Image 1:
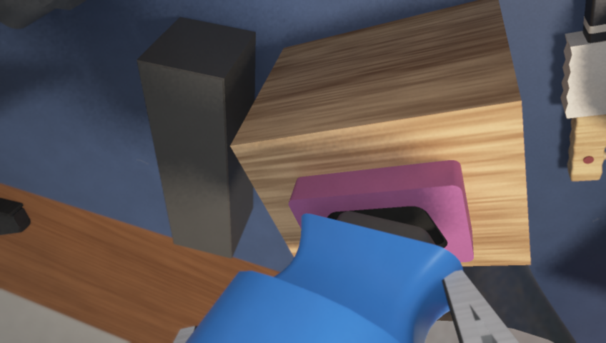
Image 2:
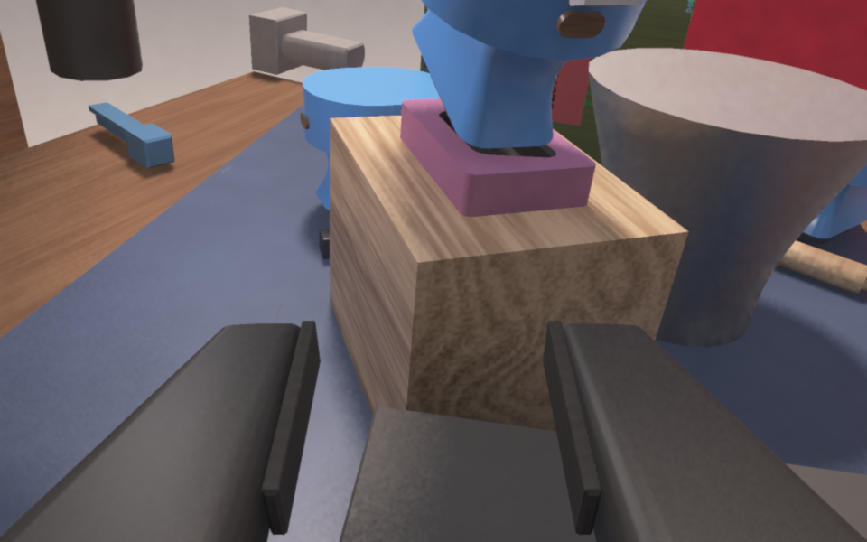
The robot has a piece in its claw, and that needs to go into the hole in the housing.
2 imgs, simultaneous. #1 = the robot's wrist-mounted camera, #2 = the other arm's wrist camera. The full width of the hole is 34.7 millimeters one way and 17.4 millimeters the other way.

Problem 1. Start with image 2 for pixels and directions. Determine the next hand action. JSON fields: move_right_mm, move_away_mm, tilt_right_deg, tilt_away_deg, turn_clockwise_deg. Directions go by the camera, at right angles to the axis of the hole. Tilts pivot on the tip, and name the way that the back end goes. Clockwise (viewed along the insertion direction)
{"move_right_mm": 5.4, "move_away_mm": -1.8, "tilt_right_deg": -9, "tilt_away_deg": 18, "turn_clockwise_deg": 0}
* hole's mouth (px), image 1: [380, 231]
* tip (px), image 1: [388, 236]
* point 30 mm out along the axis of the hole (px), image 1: [367, 323]
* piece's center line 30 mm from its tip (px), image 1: [336, 329]
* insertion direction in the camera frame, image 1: [0.23, -0.67, 0.70]
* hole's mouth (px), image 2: [491, 130]
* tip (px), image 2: [472, 102]
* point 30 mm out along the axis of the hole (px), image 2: [507, 2]
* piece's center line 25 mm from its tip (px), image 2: [500, 9]
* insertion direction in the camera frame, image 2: [-0.08, 0.85, 0.52]
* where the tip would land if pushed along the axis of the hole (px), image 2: [469, 125]
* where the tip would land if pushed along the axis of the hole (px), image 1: [390, 221]
